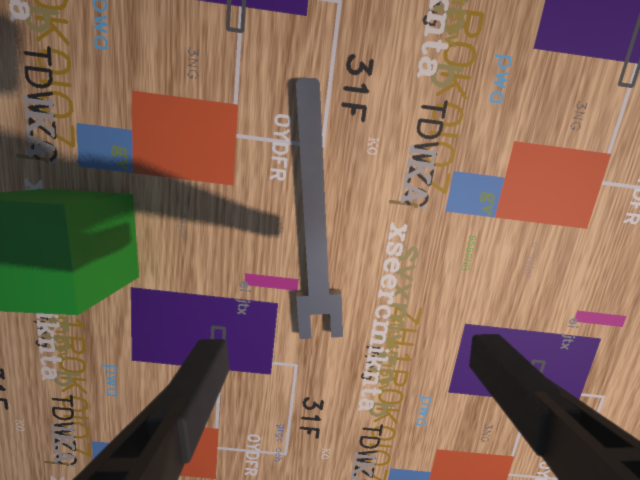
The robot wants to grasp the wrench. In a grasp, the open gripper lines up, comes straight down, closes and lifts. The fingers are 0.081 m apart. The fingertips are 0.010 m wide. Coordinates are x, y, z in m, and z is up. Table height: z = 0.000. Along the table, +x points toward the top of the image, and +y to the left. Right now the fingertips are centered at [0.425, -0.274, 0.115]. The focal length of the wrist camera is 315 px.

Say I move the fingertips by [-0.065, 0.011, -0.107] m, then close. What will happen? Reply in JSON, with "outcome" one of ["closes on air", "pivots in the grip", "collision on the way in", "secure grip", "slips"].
{"outcome": "closes on air"}

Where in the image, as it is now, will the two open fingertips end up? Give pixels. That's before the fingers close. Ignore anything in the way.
[260, 349] and [373, 347]

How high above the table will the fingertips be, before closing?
0.008 m
